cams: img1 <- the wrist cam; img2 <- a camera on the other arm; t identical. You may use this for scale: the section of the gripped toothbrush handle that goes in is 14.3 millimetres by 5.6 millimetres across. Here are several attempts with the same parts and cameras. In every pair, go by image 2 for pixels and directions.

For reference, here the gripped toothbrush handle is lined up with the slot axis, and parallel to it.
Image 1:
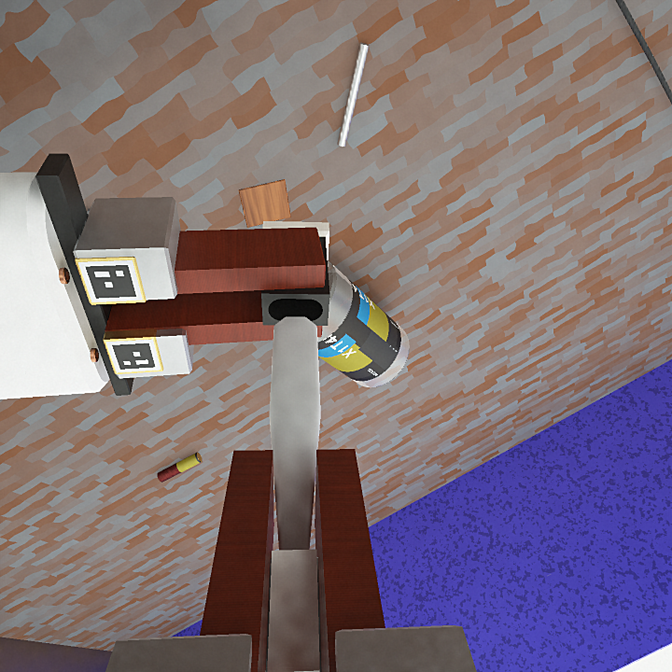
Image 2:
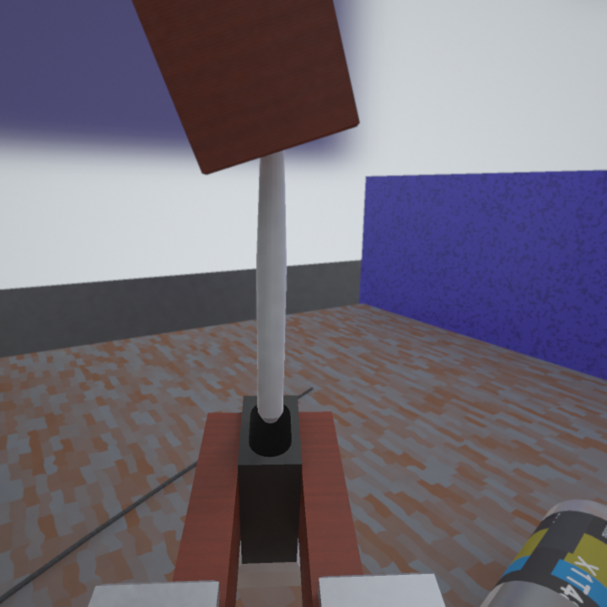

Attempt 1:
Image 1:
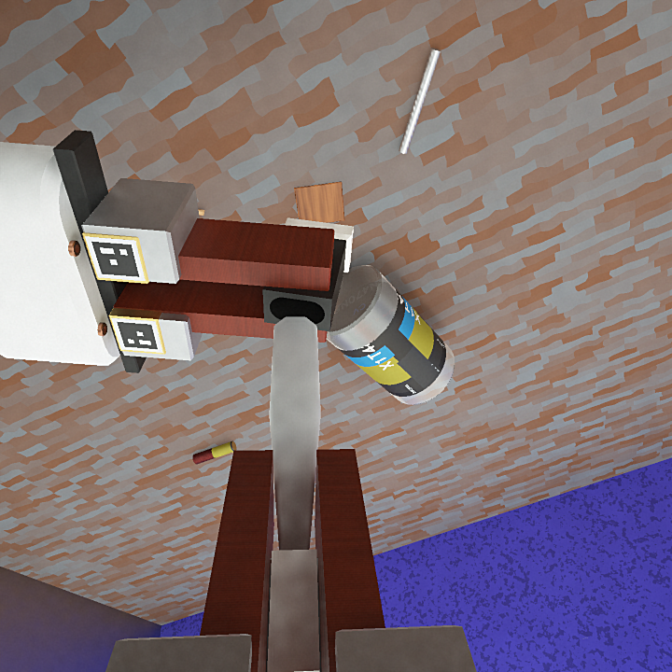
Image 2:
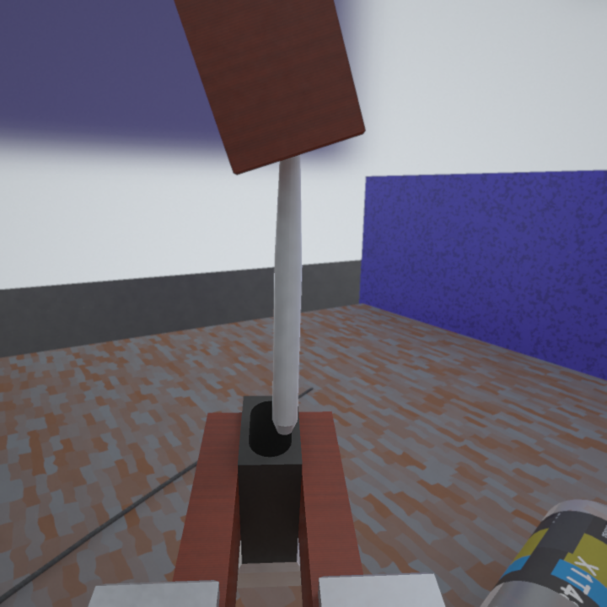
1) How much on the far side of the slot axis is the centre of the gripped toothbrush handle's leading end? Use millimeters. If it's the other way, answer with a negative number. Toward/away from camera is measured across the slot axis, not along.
-0.2
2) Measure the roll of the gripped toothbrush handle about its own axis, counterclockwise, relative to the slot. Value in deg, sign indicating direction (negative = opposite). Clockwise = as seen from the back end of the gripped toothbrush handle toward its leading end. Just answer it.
0
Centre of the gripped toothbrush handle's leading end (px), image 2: [284, 424]
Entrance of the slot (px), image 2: [270, 426]

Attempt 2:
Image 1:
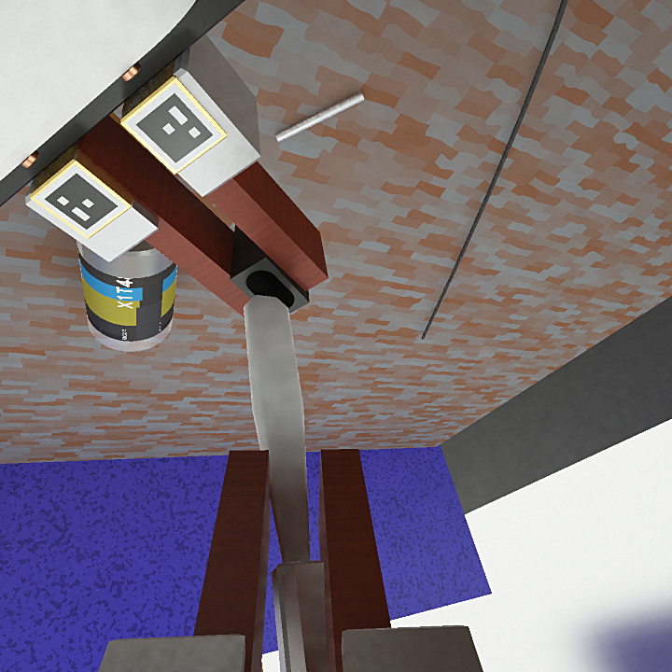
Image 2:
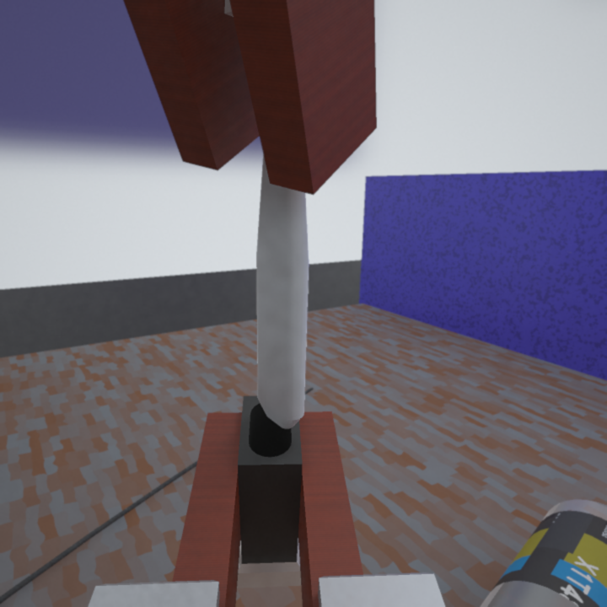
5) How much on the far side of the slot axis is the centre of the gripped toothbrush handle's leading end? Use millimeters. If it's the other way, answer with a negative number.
+0.2
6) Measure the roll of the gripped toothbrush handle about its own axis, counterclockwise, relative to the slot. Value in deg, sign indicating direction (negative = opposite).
+37
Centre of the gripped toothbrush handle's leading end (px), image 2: [280, 419]
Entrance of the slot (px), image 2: [270, 426]

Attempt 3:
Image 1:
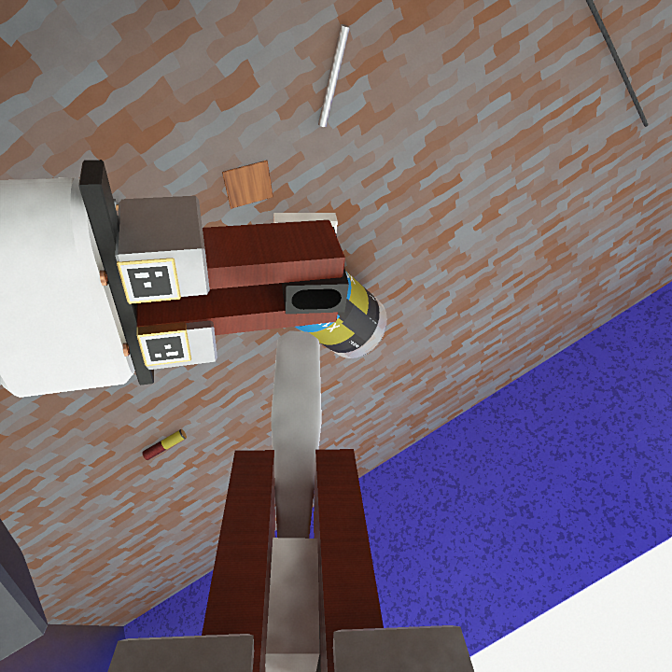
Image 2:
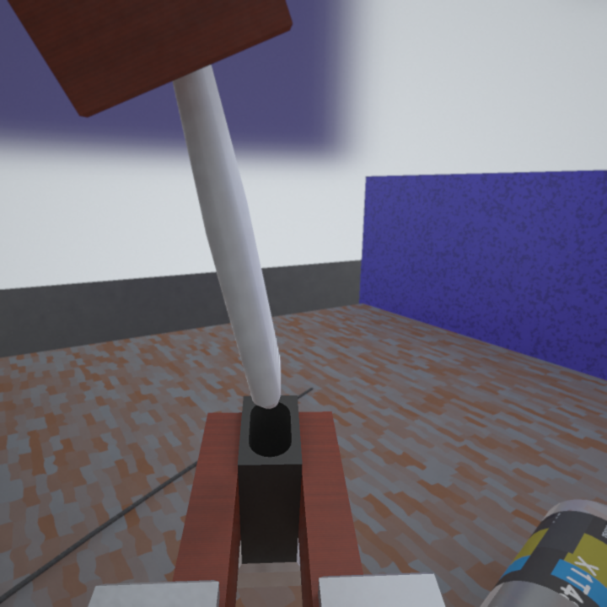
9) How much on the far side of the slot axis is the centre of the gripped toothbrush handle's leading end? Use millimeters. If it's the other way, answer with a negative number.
-8.6
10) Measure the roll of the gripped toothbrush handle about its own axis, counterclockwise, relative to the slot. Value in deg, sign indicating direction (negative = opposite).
-1
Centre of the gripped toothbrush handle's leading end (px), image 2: [270, 392]
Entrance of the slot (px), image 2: [270, 426]

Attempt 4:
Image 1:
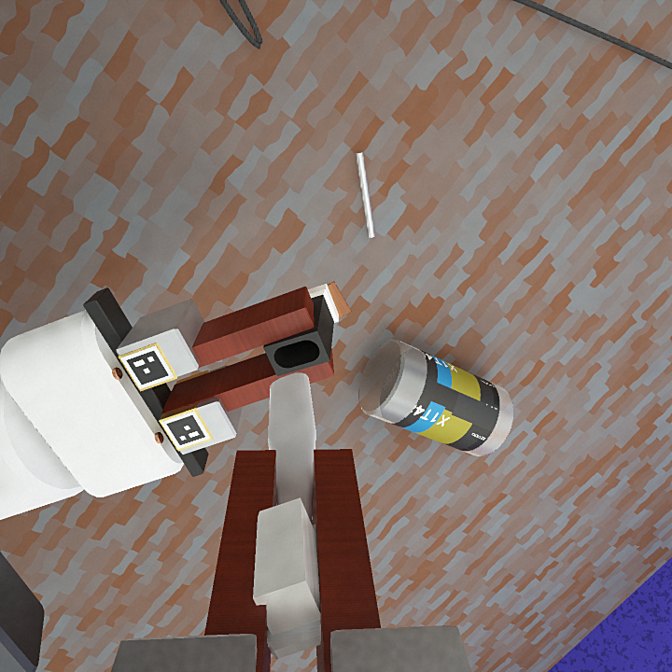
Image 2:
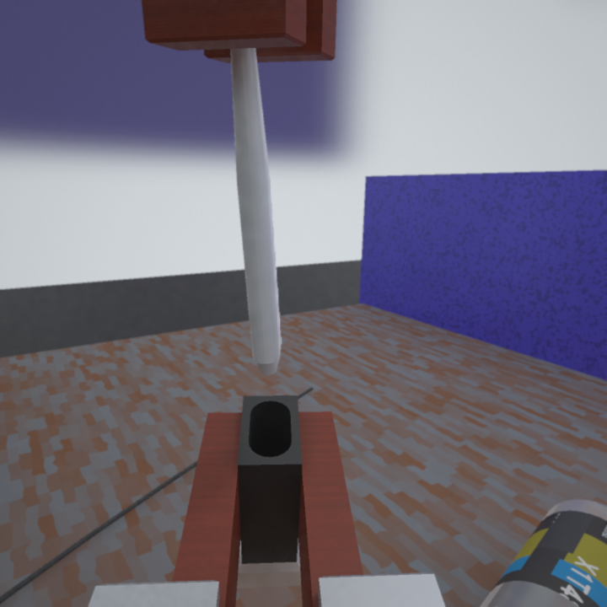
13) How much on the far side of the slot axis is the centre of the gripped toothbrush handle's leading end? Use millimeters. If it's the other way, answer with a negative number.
-0.5
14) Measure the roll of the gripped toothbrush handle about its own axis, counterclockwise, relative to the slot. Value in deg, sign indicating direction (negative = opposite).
-2
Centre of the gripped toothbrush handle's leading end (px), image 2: [269, 366]
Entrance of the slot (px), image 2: [270, 426]
